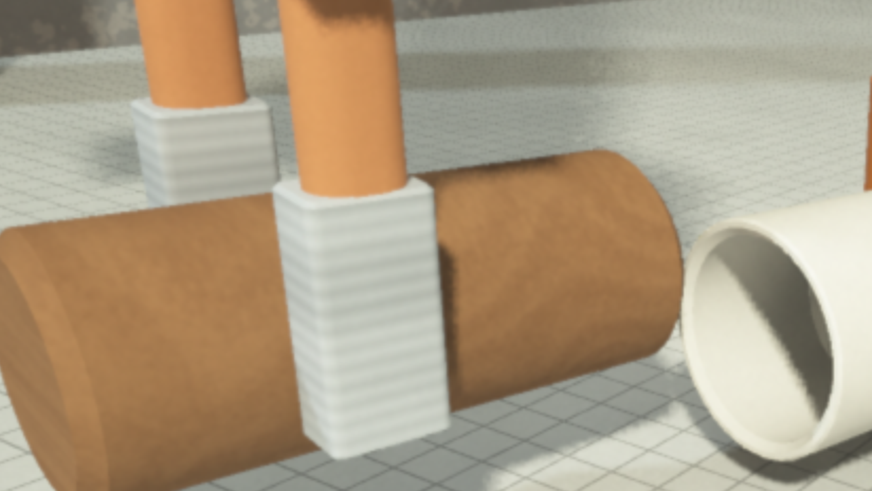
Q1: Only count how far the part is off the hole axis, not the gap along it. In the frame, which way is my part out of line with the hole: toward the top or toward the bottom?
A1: top

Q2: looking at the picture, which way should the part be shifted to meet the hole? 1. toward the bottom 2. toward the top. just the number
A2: 1

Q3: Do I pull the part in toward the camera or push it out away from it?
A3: Pull it in toward the camera, 12.3 mm.
